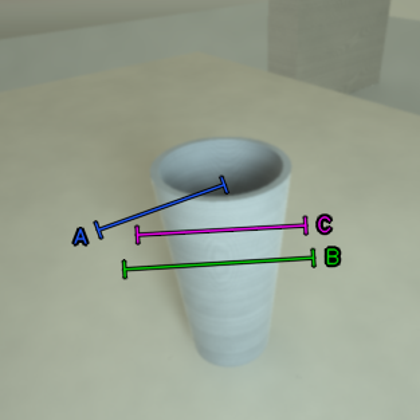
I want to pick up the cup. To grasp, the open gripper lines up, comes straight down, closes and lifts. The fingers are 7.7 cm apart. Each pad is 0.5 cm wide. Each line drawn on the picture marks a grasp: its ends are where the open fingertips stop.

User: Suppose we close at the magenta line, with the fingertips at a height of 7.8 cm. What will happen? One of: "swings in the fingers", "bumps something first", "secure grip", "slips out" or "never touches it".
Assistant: secure grip
